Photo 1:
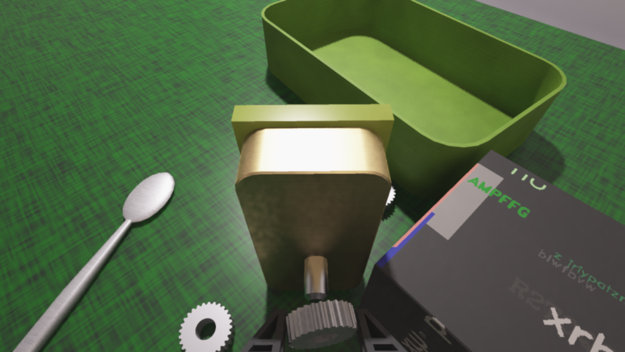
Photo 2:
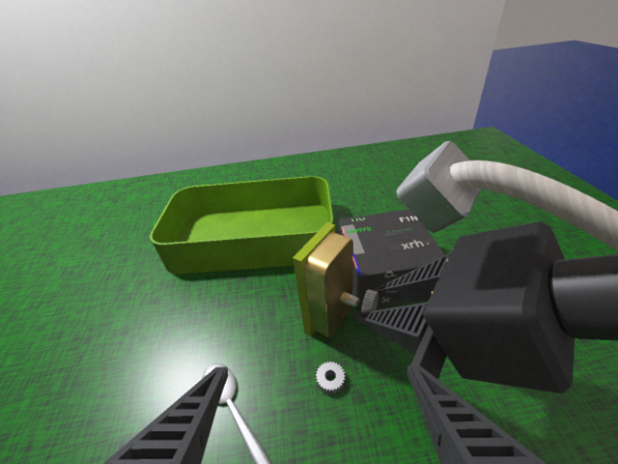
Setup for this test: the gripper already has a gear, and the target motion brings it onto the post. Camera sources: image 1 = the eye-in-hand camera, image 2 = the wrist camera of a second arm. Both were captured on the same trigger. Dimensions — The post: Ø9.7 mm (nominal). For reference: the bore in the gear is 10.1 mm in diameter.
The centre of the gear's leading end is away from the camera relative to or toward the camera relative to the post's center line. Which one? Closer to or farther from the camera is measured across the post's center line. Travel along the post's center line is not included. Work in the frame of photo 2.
Toward
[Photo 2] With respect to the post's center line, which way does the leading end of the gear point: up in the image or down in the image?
Down
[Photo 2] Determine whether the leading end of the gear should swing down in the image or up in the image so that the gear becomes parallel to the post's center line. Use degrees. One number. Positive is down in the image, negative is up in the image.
-9
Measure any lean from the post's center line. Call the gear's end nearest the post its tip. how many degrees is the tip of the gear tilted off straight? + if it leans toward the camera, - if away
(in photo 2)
+4°
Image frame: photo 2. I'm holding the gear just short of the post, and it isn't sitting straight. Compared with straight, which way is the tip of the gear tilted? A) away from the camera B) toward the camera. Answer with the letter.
B
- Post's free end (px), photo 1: (316, 301)
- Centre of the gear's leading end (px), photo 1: (319, 313)
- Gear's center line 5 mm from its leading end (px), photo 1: (321, 327)
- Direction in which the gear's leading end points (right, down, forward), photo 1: [-0.17, -0.74, 0.65]
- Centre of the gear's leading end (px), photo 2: (365, 303)
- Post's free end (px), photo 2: (359, 304)
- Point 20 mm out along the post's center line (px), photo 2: (379, 313)
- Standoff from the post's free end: 5.4 mm
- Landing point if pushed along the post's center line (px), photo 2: (359, 301)
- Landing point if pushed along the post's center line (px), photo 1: (318, 298)
